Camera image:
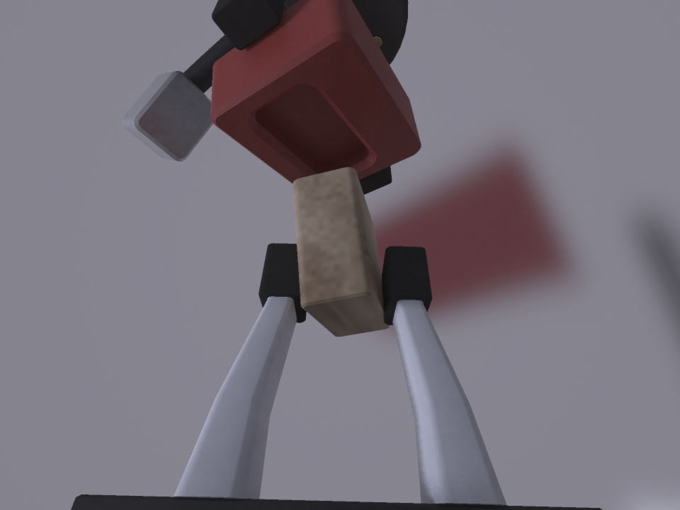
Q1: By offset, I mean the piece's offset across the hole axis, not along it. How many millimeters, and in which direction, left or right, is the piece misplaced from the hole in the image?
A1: 3.7 mm, right
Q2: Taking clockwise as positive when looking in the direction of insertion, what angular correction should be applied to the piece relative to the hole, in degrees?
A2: -18°
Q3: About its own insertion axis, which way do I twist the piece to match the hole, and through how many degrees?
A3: Counterclockwise, through 18 degrees.
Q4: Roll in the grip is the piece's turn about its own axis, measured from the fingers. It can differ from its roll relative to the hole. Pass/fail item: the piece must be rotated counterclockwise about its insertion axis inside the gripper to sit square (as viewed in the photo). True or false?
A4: False
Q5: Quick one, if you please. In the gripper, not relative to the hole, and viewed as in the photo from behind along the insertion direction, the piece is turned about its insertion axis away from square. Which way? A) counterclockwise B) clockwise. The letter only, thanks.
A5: A
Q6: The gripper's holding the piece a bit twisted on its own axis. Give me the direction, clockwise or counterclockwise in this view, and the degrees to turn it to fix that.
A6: Clockwise, 13°
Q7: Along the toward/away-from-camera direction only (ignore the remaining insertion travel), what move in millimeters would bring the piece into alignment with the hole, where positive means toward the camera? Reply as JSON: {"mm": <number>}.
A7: {"mm": 8.0}
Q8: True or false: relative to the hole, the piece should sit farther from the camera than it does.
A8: False
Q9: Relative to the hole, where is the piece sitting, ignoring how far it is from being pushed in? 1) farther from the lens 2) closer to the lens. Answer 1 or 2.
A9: 1
